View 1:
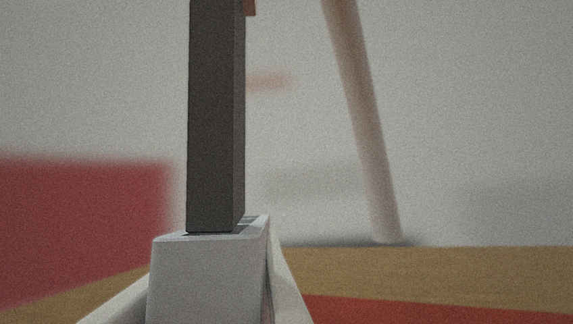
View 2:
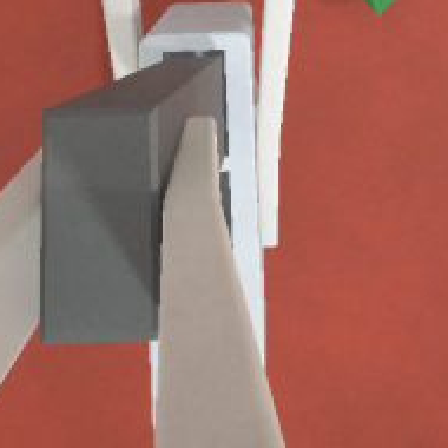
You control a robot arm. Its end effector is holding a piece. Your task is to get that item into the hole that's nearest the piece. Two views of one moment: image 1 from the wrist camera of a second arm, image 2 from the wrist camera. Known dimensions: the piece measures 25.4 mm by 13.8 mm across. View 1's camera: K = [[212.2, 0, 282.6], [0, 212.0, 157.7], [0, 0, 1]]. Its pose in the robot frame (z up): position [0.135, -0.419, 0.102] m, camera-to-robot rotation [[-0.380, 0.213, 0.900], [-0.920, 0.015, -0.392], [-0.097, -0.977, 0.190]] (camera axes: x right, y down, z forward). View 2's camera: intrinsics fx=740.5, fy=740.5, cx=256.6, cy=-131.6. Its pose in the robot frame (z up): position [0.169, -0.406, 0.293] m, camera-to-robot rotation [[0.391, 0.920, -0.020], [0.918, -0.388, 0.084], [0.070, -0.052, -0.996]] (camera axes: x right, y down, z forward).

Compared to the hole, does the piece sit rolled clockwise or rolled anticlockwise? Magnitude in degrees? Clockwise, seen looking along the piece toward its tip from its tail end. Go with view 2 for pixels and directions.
0°
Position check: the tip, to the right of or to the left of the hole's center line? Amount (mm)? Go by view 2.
0.5 mm right
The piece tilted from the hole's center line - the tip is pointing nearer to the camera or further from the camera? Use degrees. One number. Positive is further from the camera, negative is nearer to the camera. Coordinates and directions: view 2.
8
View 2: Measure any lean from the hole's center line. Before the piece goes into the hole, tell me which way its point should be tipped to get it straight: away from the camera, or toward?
Toward
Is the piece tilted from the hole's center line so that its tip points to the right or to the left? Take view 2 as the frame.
Right
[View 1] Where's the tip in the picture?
[220, 223]
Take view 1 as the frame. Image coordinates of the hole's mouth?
[221, 229]
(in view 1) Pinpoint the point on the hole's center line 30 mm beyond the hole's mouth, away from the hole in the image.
[224, 146]
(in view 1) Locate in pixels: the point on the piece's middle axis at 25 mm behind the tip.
[221, 152]
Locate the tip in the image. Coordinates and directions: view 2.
[196, 106]
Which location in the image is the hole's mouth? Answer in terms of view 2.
[195, 104]
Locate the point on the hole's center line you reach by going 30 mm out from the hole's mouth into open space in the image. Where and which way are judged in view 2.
[184, 141]
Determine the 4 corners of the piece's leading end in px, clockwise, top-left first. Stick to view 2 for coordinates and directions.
[172, 60], [218, 58], [221, 153], [174, 155]
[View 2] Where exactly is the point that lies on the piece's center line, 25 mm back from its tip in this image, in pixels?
[185, 120]
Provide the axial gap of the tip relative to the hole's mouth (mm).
2.1
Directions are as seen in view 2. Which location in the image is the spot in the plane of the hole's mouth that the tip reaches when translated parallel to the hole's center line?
[197, 104]
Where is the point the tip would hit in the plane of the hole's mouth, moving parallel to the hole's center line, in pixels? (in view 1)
[220, 229]
